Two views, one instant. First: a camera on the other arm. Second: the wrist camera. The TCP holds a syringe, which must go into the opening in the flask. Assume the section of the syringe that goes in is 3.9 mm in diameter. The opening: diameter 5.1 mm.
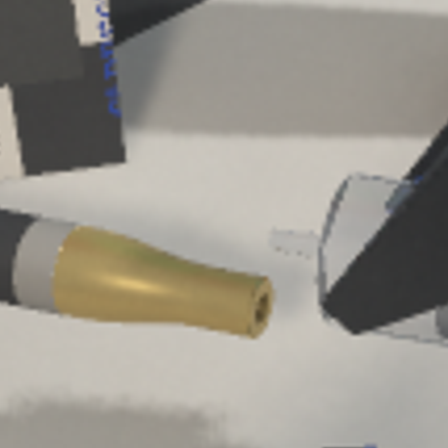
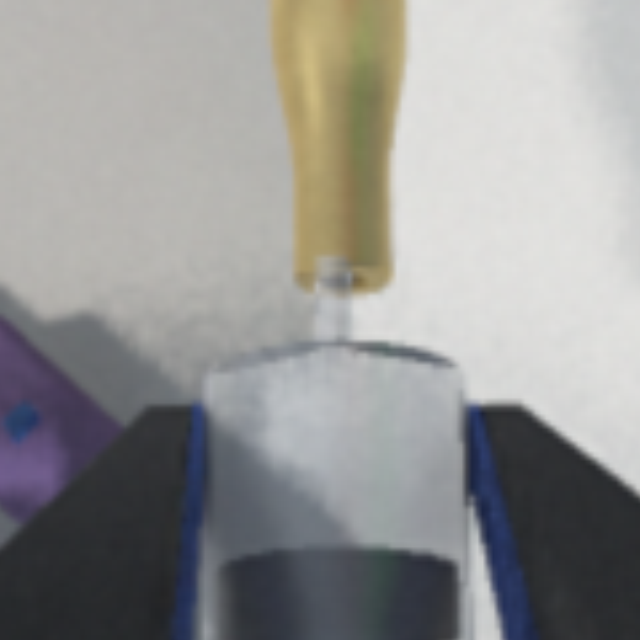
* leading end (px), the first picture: (272, 239)
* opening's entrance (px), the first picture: (262, 308)
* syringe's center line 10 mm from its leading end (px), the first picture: (332, 248)
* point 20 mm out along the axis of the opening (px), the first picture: (378, 331)
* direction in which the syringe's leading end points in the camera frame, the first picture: [-0.96, -0.15, 0.26]
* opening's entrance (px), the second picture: (344, 282)
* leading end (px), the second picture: (333, 261)
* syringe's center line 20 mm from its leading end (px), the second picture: (336, 465)
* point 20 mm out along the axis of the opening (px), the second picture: (347, 470)
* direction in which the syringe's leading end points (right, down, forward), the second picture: [0.00, -0.91, 0.41]
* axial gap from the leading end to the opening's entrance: 3.4 mm
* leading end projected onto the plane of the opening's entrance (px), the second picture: (332, 227)
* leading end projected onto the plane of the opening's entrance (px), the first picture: (252, 235)

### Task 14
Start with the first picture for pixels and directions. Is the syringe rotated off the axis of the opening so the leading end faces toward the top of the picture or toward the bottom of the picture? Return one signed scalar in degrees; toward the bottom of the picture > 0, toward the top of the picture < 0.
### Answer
2

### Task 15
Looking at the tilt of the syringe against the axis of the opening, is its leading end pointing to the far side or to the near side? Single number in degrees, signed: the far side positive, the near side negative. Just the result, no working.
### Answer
1

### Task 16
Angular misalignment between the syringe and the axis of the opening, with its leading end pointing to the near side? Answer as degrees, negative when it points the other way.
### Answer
-1

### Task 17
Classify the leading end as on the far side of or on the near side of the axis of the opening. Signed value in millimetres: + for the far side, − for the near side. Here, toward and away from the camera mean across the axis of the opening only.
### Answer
-10.7

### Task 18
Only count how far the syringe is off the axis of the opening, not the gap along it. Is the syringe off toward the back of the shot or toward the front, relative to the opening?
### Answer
Toward the front
